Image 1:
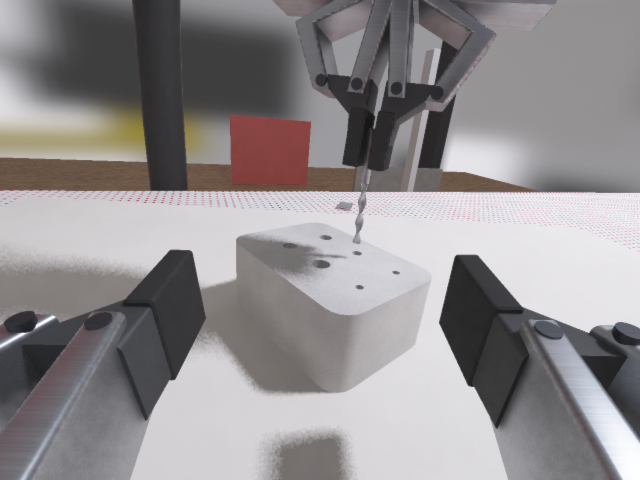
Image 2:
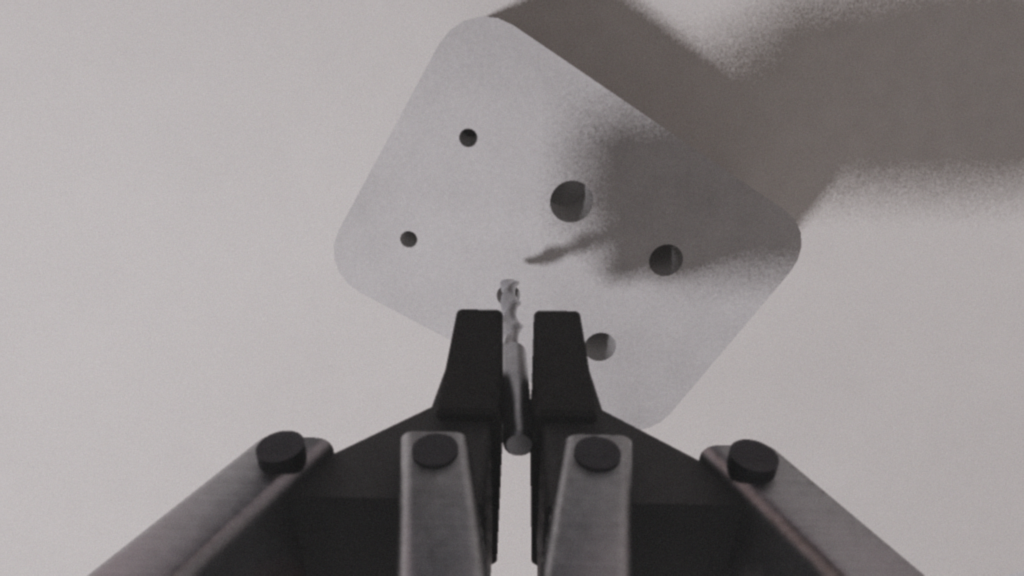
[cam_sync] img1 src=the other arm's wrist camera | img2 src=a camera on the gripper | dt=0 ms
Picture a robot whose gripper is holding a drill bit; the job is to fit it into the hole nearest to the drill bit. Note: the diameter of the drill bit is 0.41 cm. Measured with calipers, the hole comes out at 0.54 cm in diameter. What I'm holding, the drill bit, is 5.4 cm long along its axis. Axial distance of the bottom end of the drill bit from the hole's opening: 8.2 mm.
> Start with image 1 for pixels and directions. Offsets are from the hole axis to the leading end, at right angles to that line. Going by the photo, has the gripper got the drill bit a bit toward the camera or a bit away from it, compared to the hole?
A bit toward the camera, 6 mm.
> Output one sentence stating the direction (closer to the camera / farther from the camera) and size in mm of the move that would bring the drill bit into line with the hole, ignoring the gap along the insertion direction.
Move it 6 mm farther from the camera.
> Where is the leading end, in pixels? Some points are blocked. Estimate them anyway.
(356, 243)
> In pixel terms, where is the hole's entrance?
(357, 253)
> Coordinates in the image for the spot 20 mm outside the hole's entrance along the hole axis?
(362, 217)
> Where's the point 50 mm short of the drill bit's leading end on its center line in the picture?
(370, 139)
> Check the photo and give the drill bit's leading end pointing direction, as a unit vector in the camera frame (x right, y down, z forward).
[-0.09, 0.92, 0.37]
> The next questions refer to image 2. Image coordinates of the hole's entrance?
(508, 295)
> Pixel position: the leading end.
(509, 282)
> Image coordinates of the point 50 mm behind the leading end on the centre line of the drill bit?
(517, 424)
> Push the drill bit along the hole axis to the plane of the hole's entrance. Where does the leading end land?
(509, 268)
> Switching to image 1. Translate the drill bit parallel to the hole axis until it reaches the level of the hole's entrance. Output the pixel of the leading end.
(354, 257)
